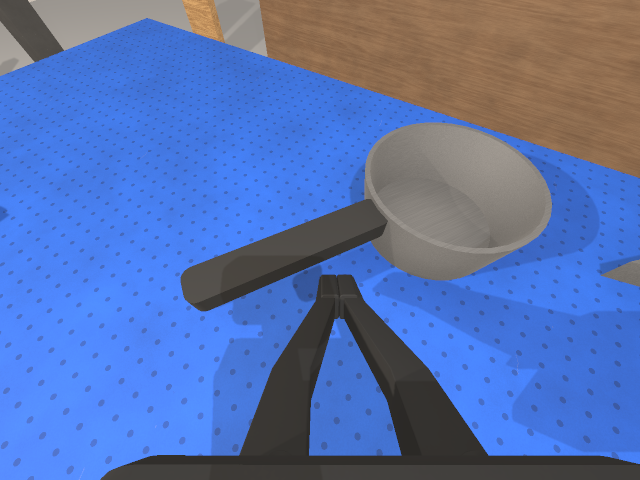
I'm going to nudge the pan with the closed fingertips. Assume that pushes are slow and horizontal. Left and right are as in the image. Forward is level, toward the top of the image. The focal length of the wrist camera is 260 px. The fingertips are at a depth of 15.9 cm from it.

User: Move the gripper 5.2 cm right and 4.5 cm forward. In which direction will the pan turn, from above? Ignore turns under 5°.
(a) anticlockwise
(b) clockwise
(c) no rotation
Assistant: c
